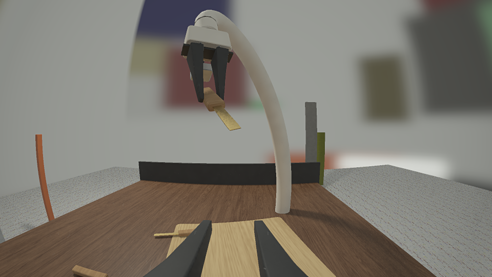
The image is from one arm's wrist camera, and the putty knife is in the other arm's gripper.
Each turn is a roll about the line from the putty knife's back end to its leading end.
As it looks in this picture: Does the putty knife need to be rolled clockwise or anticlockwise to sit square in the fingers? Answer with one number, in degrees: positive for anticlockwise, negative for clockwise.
-17
